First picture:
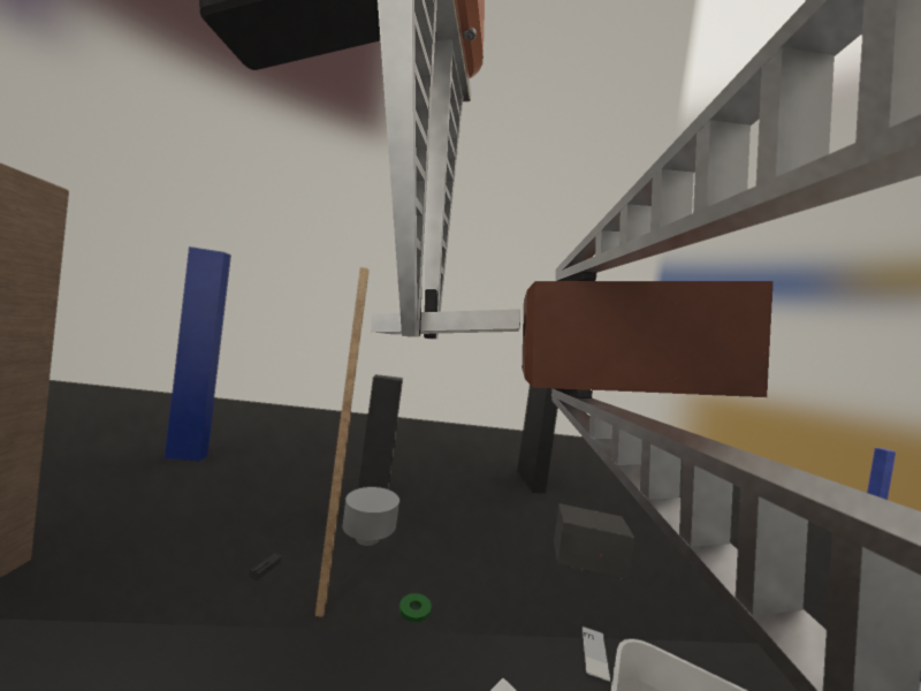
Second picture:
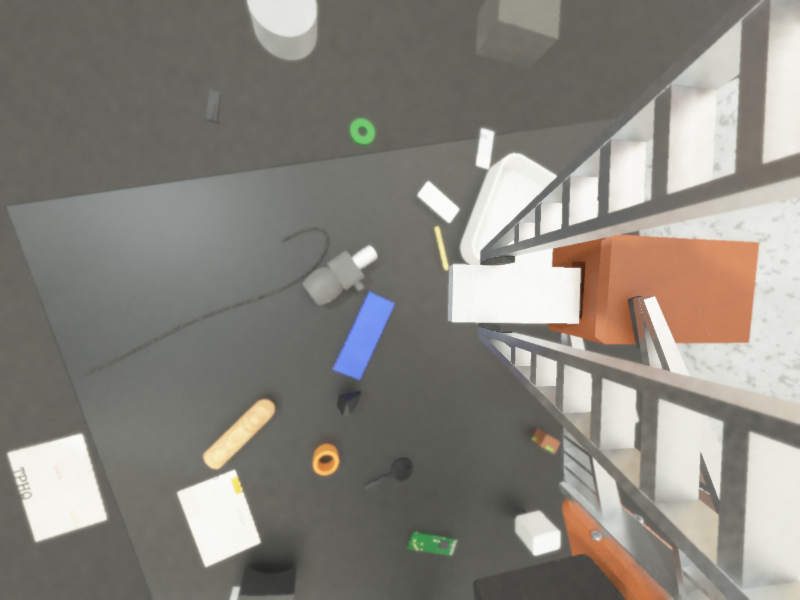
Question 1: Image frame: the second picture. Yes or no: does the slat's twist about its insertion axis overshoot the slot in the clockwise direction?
No
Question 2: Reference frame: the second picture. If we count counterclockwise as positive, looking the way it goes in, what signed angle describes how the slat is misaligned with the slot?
2°
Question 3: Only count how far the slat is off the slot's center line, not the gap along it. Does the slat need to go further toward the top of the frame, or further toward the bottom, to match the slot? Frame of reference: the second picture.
Further toward the top
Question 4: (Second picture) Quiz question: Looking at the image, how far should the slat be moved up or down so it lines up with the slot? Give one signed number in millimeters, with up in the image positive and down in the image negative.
+2 mm
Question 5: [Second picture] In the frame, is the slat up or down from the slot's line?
It's down from the line in the frame.
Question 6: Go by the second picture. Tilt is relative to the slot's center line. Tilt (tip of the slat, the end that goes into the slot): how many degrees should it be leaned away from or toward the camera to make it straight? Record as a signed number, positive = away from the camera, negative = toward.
3°
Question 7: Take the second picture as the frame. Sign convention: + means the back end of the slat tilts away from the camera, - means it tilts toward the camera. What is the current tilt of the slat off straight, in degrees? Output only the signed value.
+3
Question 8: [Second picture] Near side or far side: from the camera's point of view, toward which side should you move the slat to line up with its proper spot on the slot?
Far side
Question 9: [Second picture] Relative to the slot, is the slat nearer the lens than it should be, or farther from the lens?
Nearer
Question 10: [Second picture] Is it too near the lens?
Yes
